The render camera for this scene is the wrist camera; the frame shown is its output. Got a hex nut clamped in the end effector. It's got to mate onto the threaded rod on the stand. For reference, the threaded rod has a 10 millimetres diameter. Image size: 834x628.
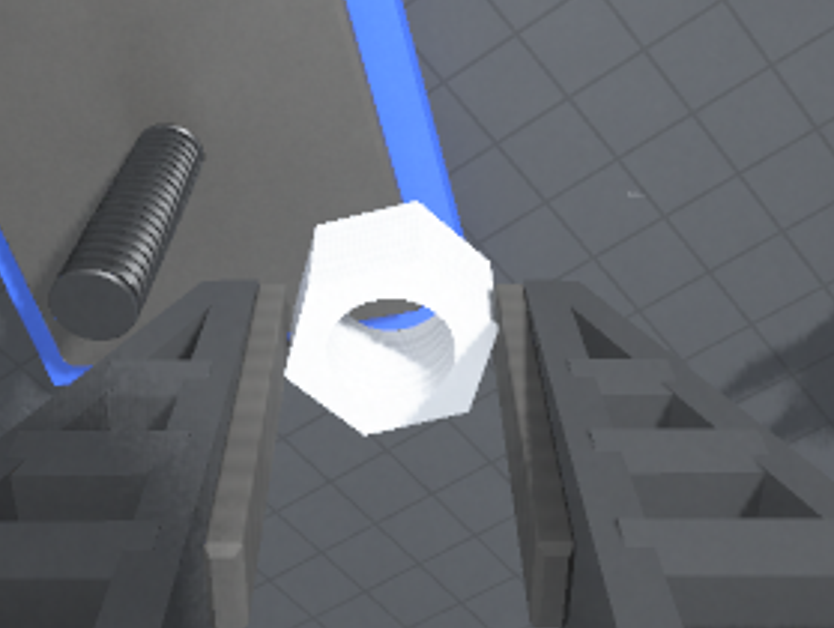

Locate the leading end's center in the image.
[391, 282]
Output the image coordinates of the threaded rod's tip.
[92, 307]
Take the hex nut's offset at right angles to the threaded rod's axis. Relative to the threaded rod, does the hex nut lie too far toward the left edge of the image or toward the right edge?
It lies too far toward the right edge.
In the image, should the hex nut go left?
Yes
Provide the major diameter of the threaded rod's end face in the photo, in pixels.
91 px
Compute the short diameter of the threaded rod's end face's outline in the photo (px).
69 px
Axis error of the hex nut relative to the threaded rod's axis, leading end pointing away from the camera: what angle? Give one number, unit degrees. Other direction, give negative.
2
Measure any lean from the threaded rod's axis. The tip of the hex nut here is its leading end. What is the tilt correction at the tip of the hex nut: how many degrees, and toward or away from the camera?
2° toward the camera
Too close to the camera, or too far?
Too close.
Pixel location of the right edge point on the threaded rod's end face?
[136, 319]
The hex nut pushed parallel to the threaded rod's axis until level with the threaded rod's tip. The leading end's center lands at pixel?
[395, 223]
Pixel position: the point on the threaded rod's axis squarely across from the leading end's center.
[60, 371]
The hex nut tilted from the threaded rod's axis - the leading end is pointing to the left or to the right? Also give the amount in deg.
left, 2°
